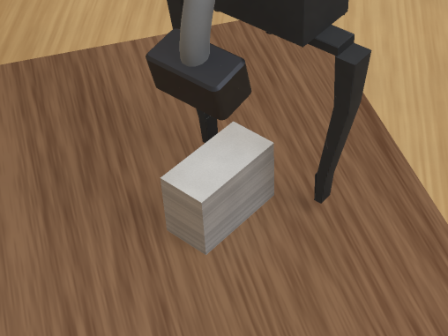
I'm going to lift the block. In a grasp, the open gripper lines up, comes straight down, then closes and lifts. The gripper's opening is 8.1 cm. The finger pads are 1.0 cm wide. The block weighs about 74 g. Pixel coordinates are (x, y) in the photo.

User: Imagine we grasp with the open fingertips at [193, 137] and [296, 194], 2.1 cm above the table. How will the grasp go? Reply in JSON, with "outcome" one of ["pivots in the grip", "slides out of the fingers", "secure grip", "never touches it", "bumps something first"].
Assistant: {"outcome": "secure grip"}
